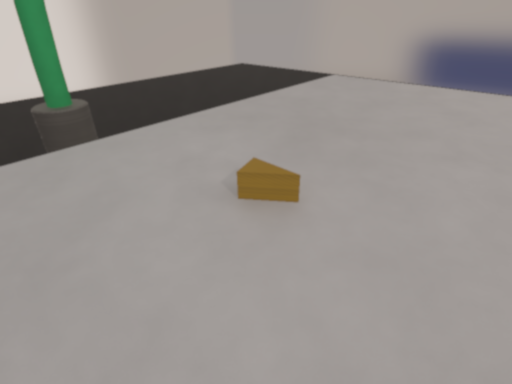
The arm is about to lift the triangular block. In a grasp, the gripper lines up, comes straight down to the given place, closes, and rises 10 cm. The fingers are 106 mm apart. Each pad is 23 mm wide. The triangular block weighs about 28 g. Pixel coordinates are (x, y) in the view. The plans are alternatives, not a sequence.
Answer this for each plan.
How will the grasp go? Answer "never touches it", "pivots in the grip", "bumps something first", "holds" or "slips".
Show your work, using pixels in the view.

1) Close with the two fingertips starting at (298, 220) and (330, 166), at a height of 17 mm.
Way in: clear.
Between the pads: nothing. They close 5 mm to the side of it.
Answer: never touches it

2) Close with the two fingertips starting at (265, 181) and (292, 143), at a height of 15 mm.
Way in: a finger hits the triangular block at (276, 170).
Answer: bumps something first
